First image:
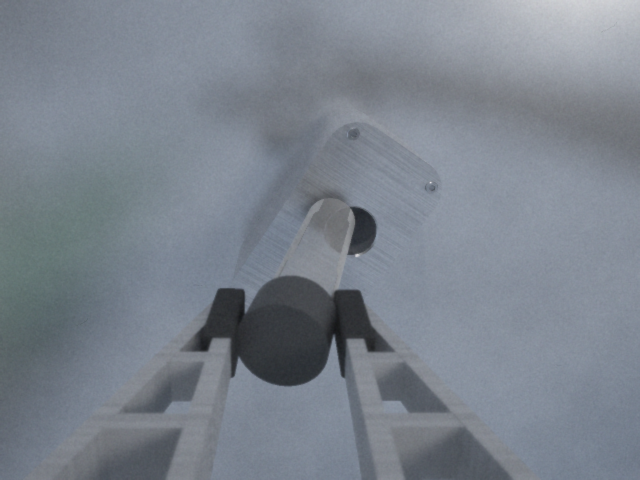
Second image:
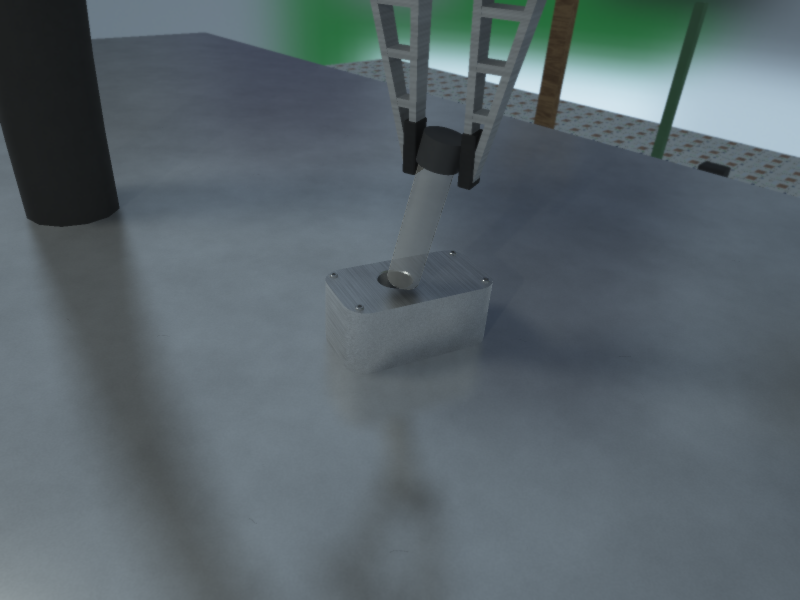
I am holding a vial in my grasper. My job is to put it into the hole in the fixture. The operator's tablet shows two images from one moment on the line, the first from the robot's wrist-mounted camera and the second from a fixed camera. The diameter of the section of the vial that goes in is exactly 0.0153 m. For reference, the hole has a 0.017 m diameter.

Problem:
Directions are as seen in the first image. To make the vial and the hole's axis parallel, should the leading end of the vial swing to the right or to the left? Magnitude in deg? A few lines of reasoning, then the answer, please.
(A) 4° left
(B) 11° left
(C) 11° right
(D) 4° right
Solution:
Leading end at (331, 220)
50 mm back along its center line: (302, 292)
If it were straight, that would be at (345, 291)
The difference has a component of 42.1 px to the left
At about 4.33 px/mm, that's 42.1 / 4.33 = 9.7 mm
Its rear end leans asin(9.7 / 50) = 11° that way, so its leading end points to the right
So: B

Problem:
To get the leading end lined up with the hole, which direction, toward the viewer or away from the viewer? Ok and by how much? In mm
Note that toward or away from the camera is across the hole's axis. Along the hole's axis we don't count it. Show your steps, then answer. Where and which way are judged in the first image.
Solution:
The first image: leading end at (331, 220), hole at (351, 232)
The second image: leading end at (402, 280), hole at (395, 278)
Let g be the gap along the axis, d the offset away from the first image's camera, and s the offset to the right in the first image
s ≈ -5.4 mm
In the first image it looks -5.5 mm out along the axis: 0.36 g + 0.93 d + 0.04 s = -5.5
In the second image it looks -0.8 mm out along the axis: 0.87 g + 0.48 d + 0.12 s = -0.8
Solving: g = 3.8 mm, d = -7.1 mm
So: away, 7.1 mm

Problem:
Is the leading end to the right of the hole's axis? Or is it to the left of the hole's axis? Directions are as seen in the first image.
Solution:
left
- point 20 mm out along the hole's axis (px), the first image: (358, 255)
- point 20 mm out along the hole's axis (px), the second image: (397, 241)
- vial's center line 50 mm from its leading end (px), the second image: (431, 185)
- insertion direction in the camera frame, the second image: [-0.06, 0.85, 0.52]
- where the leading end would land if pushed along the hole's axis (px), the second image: (402, 287)
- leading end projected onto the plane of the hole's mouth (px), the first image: (330, 216)

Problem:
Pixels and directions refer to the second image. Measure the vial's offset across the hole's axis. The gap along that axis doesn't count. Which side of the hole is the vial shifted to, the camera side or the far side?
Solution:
The camera side, 8.1 mm.

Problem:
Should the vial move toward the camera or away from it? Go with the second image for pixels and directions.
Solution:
away

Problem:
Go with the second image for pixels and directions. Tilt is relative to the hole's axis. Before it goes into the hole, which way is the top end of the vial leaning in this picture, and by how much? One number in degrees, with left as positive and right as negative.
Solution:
-10°

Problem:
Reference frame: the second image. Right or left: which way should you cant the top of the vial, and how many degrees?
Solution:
Left, 10 degrees
